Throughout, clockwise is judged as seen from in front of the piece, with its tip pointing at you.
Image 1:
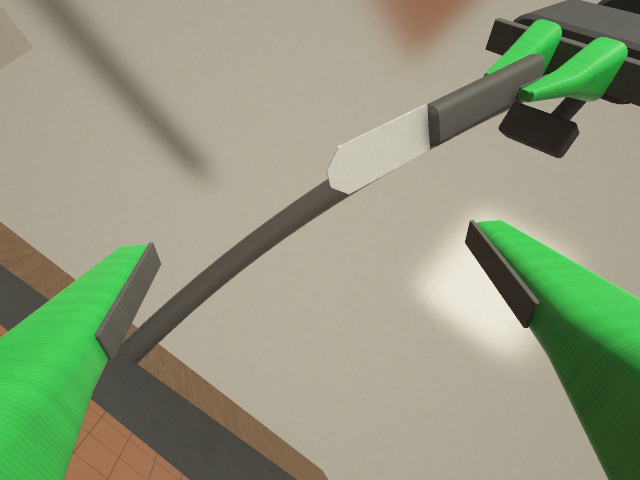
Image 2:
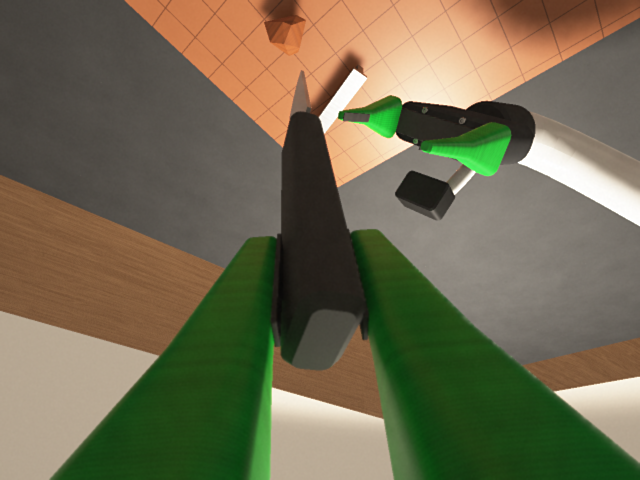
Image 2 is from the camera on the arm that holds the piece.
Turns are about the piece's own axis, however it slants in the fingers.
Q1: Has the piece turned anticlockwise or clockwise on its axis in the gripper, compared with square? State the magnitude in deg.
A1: anticlockwise, 19 deg
